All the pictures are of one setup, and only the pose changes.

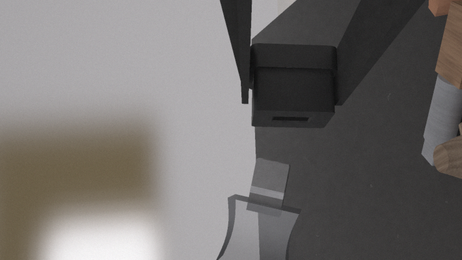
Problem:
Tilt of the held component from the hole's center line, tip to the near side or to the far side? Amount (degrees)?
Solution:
14° to the near side

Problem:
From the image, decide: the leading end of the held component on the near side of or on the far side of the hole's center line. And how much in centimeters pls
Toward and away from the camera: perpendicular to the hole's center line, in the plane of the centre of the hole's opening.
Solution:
0.8 cm to the near side

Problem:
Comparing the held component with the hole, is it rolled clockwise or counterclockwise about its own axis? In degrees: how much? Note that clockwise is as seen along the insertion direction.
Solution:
12° counterclockwise

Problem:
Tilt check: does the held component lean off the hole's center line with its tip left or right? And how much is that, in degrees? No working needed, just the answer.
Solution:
12° right

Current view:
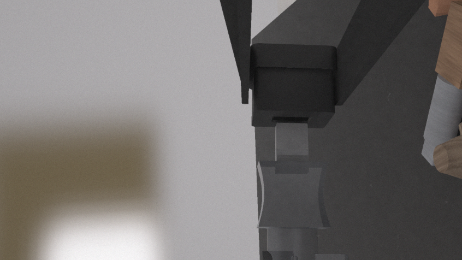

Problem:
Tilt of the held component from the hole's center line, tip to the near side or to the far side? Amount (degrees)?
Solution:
0°

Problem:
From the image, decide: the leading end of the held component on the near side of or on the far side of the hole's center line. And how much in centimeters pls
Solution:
0.0 cm

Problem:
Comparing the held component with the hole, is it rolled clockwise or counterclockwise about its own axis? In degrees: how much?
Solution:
0°

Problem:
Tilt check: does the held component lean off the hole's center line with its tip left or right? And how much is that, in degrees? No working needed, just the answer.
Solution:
0°

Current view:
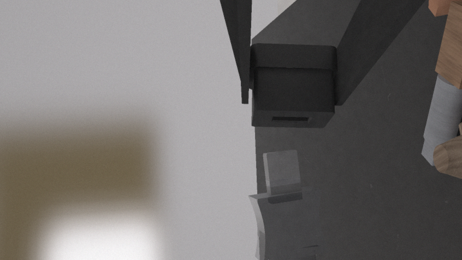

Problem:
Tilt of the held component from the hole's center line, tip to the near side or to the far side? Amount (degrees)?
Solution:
15° to the near side

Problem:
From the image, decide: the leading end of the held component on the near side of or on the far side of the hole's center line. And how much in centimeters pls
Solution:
0.1 cm to the near side

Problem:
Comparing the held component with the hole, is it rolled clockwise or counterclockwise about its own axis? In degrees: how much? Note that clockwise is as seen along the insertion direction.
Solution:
11° clockwise

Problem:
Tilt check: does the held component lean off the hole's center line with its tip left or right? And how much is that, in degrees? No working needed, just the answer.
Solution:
6° left

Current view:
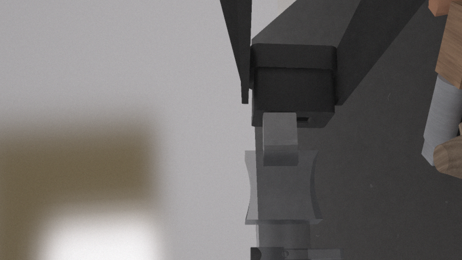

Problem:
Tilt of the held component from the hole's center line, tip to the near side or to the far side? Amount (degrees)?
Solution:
4° to the far side

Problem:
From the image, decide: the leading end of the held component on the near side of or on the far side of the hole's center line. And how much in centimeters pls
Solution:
0.9 cm to the near side

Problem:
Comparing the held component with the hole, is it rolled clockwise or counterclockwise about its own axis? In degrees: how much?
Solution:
1° counterclockwise

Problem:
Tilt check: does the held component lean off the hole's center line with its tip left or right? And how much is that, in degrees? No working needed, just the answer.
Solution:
2° left

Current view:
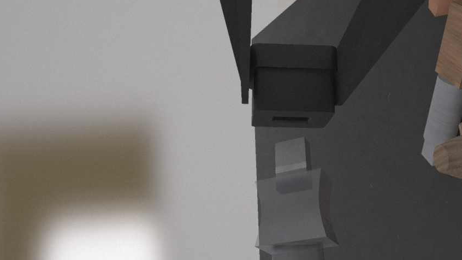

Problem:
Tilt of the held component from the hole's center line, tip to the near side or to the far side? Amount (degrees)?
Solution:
14° to the far side

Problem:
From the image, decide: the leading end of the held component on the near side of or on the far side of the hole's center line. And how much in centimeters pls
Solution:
0.2 cm to the near side

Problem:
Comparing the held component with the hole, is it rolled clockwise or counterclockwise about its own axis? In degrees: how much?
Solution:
30° counterclockwise

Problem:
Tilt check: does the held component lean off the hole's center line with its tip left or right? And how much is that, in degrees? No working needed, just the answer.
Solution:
2° left

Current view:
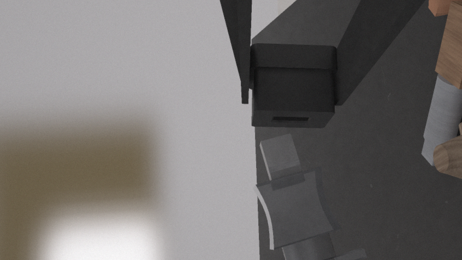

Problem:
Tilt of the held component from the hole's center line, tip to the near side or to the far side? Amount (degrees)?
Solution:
4° to the near side

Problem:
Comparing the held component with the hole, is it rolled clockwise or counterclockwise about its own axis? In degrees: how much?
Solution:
2° clockwise

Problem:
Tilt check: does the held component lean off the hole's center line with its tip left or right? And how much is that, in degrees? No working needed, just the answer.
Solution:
16° left

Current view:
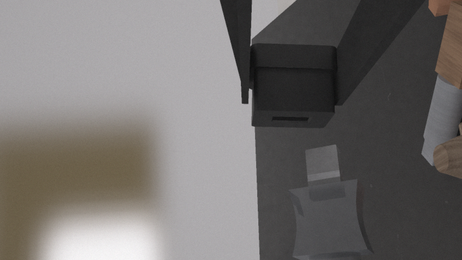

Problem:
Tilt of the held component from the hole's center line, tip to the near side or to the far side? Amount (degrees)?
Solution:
9° to the far side

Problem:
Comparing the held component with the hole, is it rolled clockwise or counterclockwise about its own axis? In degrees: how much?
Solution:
26° counterclockwise

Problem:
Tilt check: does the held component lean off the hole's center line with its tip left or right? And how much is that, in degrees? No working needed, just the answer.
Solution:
4° left
